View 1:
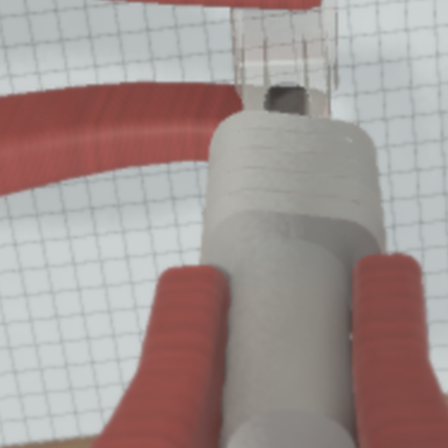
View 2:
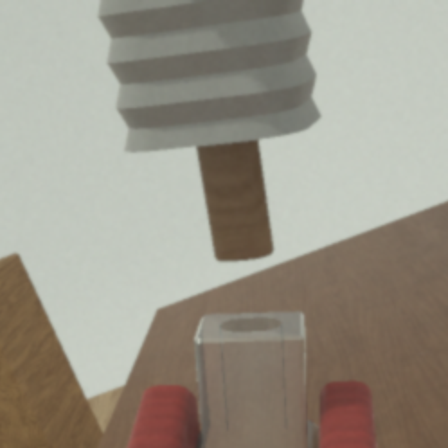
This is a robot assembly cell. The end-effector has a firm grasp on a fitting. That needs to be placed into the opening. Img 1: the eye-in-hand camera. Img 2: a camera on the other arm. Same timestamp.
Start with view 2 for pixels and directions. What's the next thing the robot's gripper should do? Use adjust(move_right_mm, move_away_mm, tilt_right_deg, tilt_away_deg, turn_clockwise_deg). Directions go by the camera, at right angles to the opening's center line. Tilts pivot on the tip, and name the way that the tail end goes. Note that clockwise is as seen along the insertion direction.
adjust(0.2, 0.1, 5, 0, -10)
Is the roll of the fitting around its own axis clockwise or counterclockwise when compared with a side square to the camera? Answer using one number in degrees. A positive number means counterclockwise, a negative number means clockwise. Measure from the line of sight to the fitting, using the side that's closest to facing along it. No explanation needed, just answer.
-15
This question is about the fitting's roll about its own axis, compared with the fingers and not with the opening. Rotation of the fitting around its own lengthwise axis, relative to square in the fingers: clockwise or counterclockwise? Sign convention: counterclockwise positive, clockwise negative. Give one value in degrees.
-12
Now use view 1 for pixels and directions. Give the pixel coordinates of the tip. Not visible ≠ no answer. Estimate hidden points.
(287, 143)
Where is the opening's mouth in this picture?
(287, 109)
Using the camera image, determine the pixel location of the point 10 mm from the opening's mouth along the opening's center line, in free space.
(288, 153)
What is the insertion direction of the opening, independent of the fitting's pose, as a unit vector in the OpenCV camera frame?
[-0.03, -0.69, 0.73]
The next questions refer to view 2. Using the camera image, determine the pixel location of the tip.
(244, 255)
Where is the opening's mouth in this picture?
(250, 324)
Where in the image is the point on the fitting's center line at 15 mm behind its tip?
(223, 120)
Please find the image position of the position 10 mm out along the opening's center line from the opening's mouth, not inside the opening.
(245, 240)
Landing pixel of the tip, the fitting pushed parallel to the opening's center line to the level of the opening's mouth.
(248, 324)
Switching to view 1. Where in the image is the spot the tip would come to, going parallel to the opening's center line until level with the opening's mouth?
(286, 107)
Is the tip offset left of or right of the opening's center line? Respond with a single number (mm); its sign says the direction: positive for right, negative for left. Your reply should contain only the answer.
0
